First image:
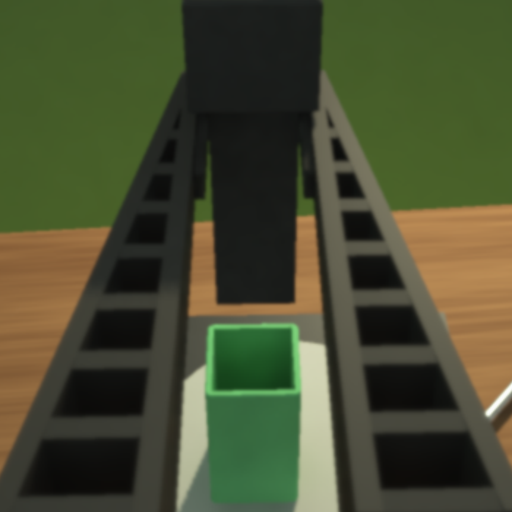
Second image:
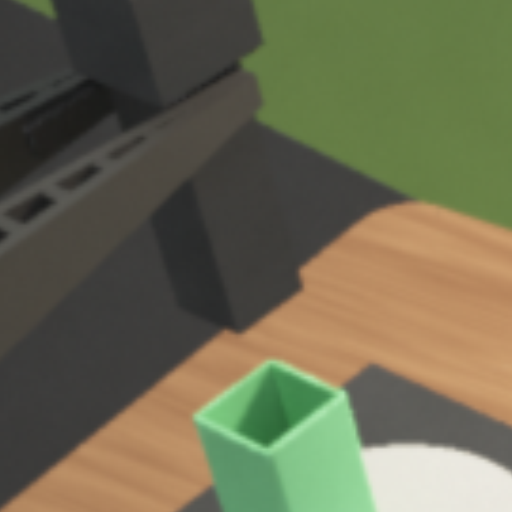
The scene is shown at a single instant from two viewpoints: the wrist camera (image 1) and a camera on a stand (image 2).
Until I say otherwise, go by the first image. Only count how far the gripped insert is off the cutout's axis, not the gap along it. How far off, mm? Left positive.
-0.8 mm
